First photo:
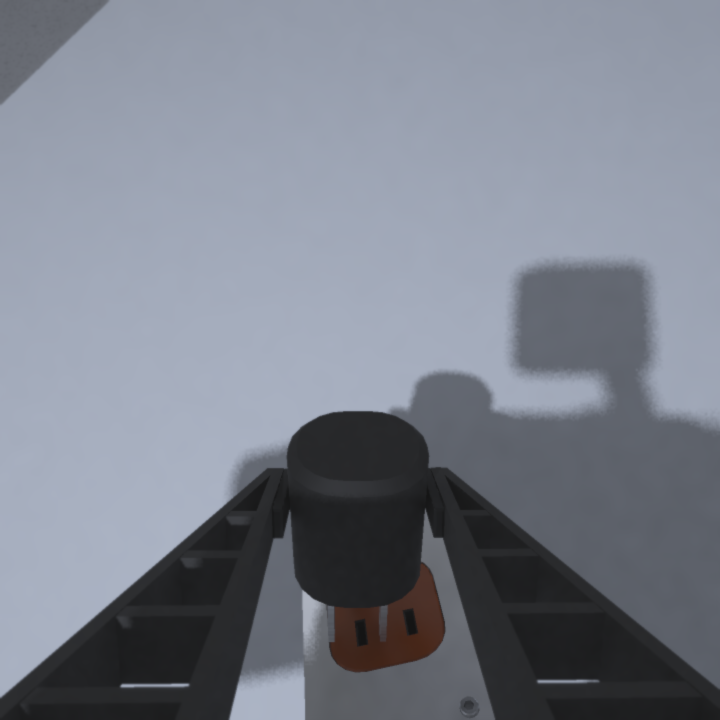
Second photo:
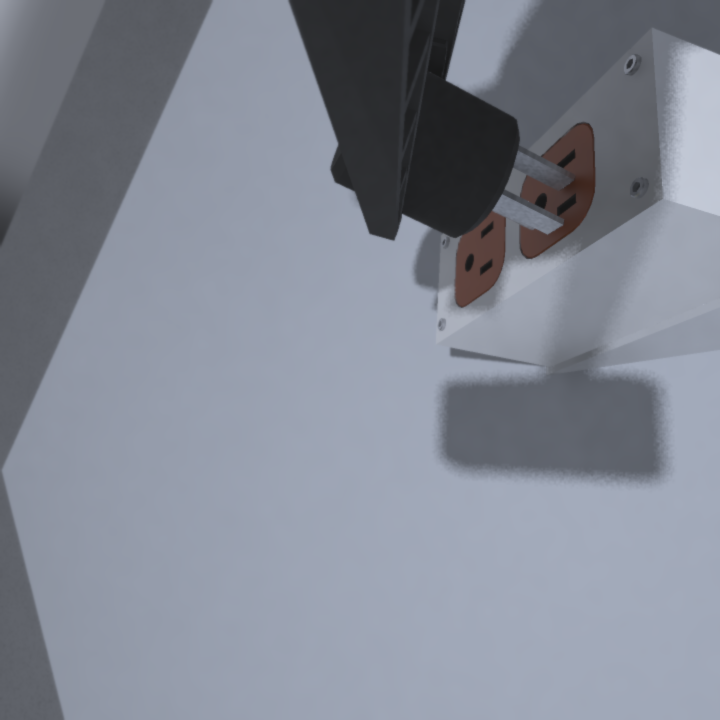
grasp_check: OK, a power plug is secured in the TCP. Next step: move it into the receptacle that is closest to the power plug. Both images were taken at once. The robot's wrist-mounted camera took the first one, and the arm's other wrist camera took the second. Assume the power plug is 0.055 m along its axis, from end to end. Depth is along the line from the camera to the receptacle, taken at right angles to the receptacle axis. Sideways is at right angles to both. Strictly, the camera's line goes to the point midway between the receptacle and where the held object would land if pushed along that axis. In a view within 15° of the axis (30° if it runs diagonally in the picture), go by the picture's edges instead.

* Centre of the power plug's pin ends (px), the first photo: (357, 614)
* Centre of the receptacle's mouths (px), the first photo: (383, 610)
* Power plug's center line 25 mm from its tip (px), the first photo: (357, 544)
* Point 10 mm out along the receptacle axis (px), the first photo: (376, 584)
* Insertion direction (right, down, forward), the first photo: [0.20, 0.84, 0.51]
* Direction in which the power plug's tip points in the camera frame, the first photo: [-0.01, 0.86, 0.50]
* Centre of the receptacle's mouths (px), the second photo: (553, 193)
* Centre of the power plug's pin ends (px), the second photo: (550, 213)
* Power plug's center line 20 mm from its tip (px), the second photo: (482, 179)
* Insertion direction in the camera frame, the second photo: [0.94, 0.17, 0.29]
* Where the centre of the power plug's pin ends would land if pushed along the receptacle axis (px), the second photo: (555, 215)
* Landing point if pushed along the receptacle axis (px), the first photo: (358, 617)
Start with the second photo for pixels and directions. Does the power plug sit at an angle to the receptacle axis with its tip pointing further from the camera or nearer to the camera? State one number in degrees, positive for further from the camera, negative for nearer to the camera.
-6.8
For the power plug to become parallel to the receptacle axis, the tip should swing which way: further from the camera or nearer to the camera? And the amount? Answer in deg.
Further, 6.8°
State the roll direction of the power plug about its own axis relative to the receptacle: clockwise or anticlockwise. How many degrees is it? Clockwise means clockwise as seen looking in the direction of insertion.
Clockwise, 5.0°
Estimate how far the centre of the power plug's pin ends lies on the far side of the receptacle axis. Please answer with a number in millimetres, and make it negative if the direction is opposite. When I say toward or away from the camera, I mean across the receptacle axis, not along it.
-4.5
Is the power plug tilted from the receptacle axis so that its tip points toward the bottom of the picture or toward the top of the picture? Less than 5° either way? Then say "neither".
Down
